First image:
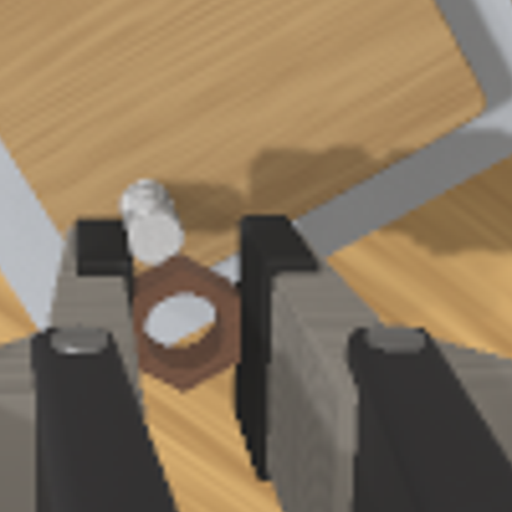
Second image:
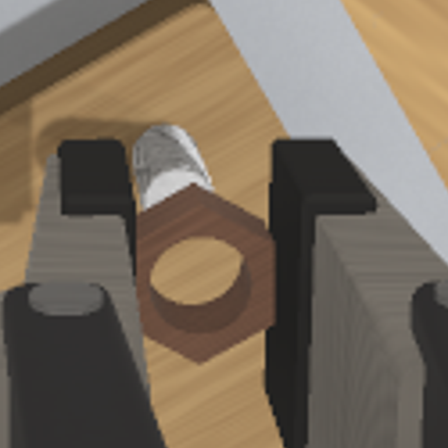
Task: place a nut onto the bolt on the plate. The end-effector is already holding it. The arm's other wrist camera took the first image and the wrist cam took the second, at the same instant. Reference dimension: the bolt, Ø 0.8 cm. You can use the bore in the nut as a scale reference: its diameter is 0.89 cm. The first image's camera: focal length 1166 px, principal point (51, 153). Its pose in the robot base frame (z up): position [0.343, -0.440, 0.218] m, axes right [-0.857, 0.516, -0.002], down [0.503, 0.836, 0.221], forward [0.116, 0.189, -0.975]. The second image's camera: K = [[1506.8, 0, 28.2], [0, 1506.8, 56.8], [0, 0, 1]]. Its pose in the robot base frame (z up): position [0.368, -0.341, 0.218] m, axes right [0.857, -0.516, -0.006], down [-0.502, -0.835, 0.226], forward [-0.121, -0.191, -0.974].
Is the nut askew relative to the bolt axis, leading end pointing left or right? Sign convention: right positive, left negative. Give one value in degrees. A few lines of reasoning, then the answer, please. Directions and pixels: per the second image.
Leading end at (192, 258)
10 mm back along its center line: (204, 300)
If it were straight, that would be at (204, 300)
The difference has a component of 0.3 px right
At about 11.79 px/mm, that's 0.3 / 11.79 = 0.0 mm
Its back end leans asin(0.0 / 10) = 0° that way
So: 0

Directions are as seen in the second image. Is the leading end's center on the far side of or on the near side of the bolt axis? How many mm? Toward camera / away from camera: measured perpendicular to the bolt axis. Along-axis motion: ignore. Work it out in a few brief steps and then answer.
The second image: leading end at (192, 258), bolt at (178, 202)
The first image: leading end at (178, 310), bolt at (155, 238)
Let g be the gap along the axis, d the offset away from the second image's camera, and s the offset to the right in the second image
s ≈ -0.2 mm
In the second image it looks 5.2 mm out along the axis: 0.33 g + 0.94 d = 5.2
In the first image it looks 8.9 mm out along the axis: 0.3 g - 0.95 d - 0.01 s = 8.9
Solving: g = 22.3 mm, d = -2.3 mm
So: 2.3 mm to the near side
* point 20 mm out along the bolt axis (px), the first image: (169, 287)
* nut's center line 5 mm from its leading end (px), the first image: (182, 326)
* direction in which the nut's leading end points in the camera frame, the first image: [0.00, -0.22, 0.97]
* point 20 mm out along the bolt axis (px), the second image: (198, 271)
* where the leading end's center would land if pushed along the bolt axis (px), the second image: (171, 183)
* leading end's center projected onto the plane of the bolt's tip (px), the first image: (161, 253)
